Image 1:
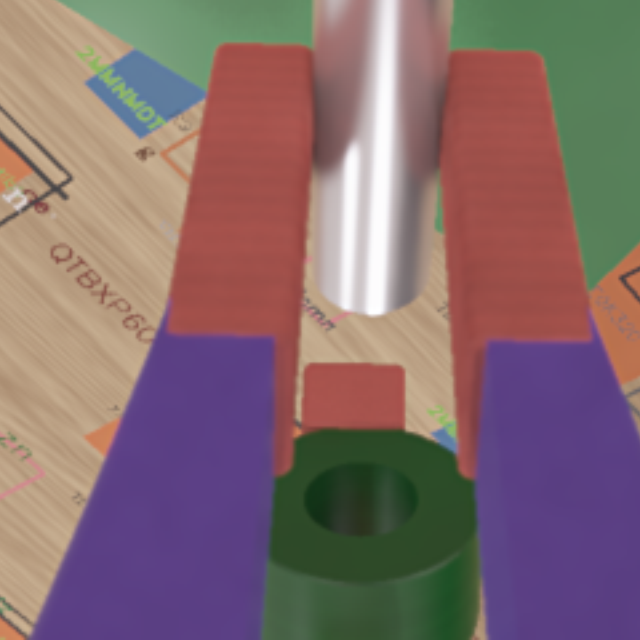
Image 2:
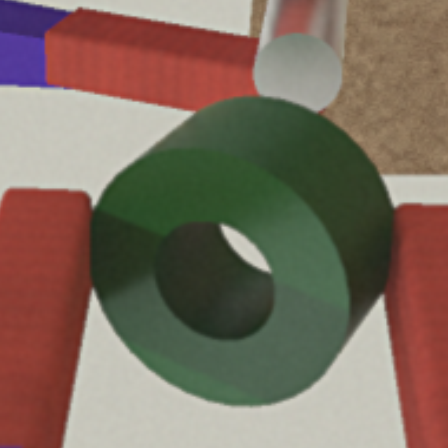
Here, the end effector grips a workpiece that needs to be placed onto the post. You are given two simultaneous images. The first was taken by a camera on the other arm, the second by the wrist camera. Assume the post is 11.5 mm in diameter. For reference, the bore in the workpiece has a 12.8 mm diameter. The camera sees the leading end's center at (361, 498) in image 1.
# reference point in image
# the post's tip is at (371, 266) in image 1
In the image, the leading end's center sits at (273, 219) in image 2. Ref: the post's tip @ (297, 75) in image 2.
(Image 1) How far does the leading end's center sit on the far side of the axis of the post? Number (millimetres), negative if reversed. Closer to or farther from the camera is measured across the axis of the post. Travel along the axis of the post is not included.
-0.4

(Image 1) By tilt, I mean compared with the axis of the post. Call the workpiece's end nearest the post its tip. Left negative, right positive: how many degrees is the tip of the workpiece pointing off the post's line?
-2°

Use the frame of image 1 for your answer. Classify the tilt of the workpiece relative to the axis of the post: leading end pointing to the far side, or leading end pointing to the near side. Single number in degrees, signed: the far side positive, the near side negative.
19

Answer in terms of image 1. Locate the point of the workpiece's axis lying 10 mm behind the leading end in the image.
(360, 570)

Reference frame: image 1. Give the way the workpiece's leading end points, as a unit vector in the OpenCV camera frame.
[0.03, -0.93, -0.36]

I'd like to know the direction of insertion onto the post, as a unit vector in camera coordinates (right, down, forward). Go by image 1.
[0.06, -0.76, -0.64]

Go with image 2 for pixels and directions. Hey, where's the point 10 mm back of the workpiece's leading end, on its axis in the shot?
(233, 260)

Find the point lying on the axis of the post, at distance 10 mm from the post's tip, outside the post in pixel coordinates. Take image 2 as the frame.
(293, 106)

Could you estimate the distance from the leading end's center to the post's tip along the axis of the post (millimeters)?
38.9 mm

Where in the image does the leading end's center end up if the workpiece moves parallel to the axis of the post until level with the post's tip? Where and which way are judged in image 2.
(294, 74)

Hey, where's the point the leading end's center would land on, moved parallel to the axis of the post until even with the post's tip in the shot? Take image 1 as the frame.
(371, 269)
